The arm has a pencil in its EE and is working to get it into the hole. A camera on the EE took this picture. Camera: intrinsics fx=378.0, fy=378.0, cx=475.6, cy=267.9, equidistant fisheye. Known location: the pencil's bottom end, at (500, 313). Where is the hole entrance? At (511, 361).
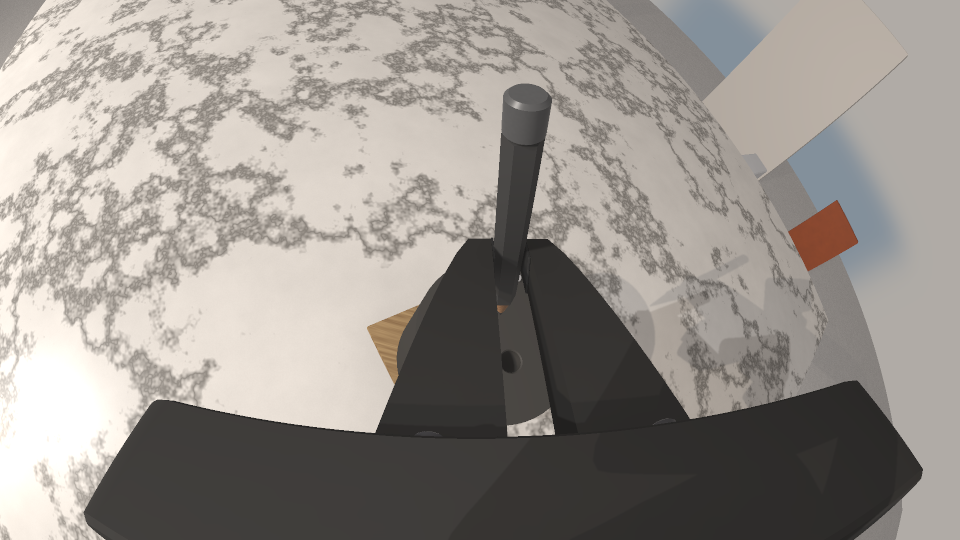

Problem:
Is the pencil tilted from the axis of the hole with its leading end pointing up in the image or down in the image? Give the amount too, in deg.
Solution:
Down, 5 deg
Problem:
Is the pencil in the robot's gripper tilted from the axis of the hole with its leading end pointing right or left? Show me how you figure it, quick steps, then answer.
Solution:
Leading end at (500, 313)
50 mm back along its center line: (509, 250)
If it were straight, that would be at (560, 265)
The difference has a component of 46.5 px left
At about 2.77 px/mm, that's 46.5 / 2.77 = 16.8 mm
Its tail end leans asin(16.8 / 50) = 20° that way, so its leading end points right
Final answer: Right
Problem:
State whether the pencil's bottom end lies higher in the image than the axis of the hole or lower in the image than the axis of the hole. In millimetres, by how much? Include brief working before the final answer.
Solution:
Leading end at (500, 313), hole at (511, 361)
Gap along the axis ≈ 25.8 mm
Pushed straight in, it lands at (479, 329)
Its miss has a component of 29.0 px up in the image
Scale that way ≈ 1.94 px/mm
Offset = 29.0 / 1.94 = 14.9 mm
Final answer: Higher, 14.9 mm
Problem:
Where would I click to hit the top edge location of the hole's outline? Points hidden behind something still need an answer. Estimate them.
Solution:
(510, 350)
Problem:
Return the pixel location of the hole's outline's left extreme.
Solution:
(500, 360)
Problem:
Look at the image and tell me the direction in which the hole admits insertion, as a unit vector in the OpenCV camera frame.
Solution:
[-0.34, 0.41, 0.85]
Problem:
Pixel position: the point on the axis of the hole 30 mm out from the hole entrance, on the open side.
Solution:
(540, 347)
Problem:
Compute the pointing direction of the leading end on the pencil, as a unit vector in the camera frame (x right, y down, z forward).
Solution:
[0.00, 0.51, 0.86]
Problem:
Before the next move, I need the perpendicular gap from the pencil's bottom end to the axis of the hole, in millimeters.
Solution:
22.2 mm
